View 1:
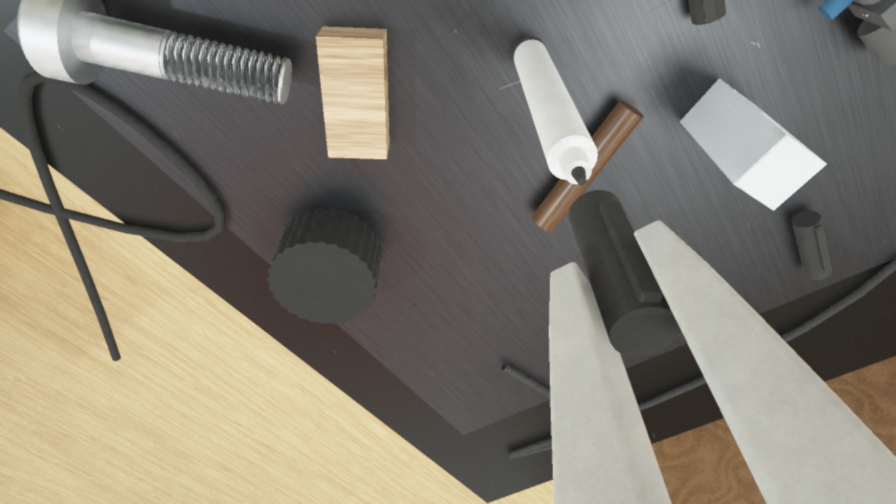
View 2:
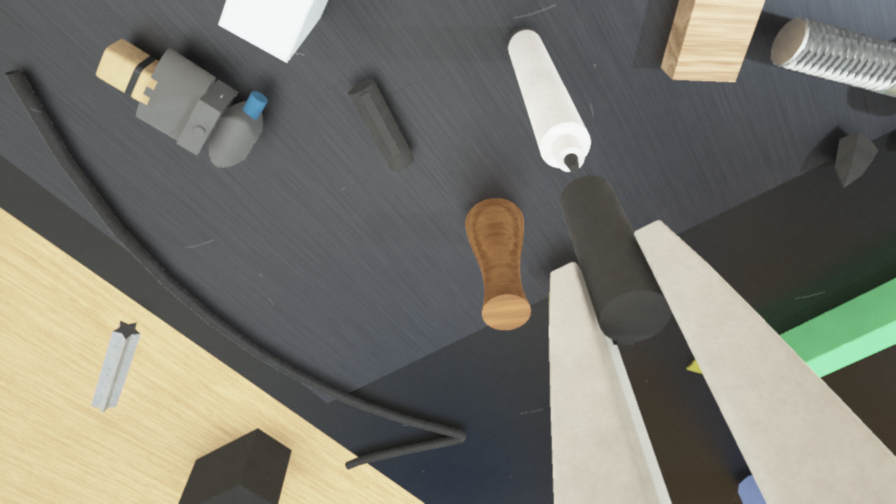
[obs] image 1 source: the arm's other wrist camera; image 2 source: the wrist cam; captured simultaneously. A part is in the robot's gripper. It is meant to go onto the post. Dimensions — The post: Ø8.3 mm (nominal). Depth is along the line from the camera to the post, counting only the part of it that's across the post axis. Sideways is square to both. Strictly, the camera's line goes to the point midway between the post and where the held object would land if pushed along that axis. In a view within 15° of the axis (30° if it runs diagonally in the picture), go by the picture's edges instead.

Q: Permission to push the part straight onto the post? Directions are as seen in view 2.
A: Yes. It's lined up and straight, so push it straight on.
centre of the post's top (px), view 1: (582, 181)
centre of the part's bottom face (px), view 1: (594, 211)
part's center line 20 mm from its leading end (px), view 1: (614, 260)
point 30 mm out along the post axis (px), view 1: (608, 246)
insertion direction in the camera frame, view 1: [0.00, -0.60, 0.80]
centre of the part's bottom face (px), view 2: (586, 198)
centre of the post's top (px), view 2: (574, 168)
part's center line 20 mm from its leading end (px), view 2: (605, 245)
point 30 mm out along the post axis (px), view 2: (600, 231)
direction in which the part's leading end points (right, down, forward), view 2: [0.00, -0.60, 0.80]
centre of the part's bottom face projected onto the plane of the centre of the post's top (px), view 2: (574, 168)
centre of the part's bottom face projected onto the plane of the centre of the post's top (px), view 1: (582, 181)
